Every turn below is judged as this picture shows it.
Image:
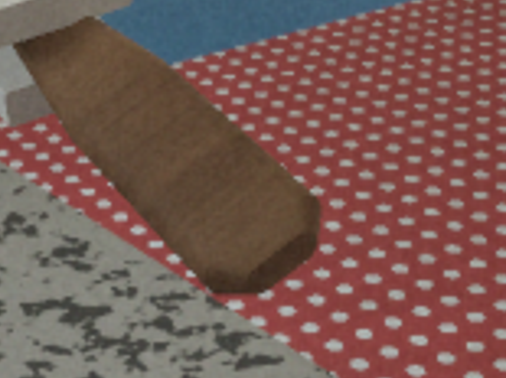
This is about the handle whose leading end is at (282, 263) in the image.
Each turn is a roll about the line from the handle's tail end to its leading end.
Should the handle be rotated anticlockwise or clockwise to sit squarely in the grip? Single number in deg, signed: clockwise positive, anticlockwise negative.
22
